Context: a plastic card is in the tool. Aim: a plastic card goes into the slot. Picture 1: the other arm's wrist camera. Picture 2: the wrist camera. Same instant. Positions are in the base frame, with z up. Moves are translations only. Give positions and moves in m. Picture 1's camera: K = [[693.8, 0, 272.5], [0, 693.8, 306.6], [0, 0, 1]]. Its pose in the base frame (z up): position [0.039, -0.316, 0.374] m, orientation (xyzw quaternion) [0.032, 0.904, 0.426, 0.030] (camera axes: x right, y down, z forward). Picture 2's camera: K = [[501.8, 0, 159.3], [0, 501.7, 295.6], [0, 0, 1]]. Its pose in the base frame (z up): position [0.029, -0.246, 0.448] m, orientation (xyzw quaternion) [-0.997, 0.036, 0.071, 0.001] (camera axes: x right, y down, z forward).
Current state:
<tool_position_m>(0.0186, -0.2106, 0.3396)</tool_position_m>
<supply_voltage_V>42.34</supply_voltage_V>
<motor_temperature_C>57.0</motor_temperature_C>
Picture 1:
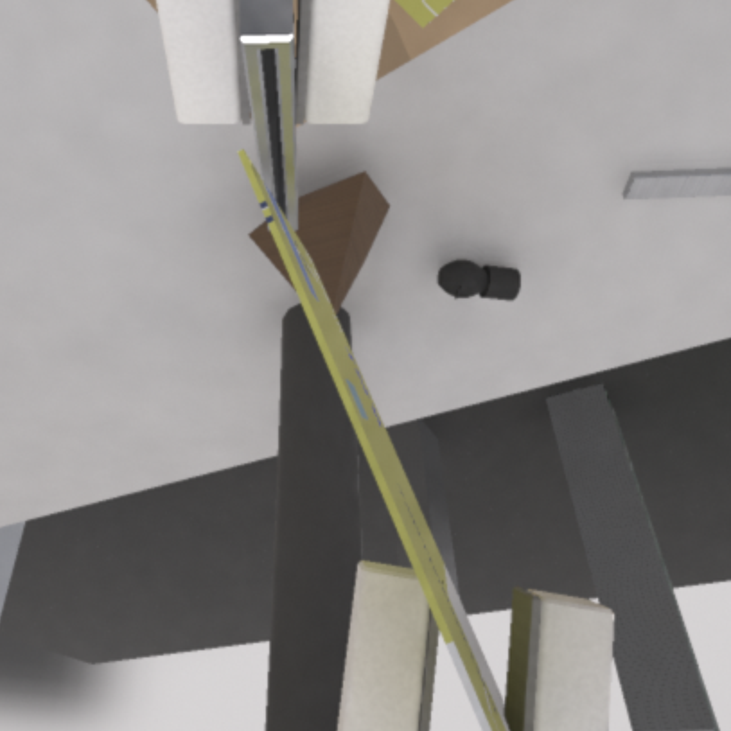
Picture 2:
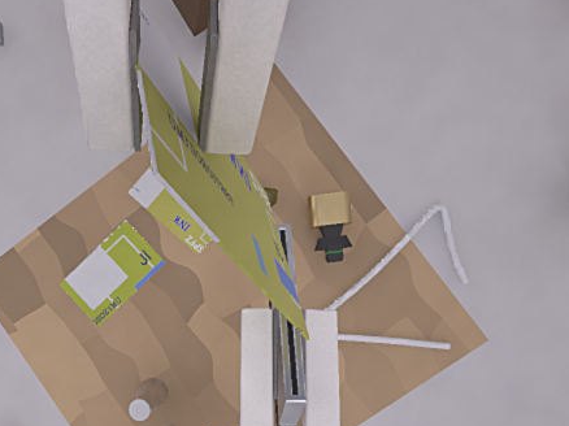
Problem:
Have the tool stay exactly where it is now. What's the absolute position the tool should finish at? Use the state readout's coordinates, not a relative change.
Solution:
(0.0186, -0.2106, 0.3396)

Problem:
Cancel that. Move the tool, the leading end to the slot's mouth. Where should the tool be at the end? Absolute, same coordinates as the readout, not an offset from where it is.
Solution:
(0.0183, -0.2243, 0.3424)
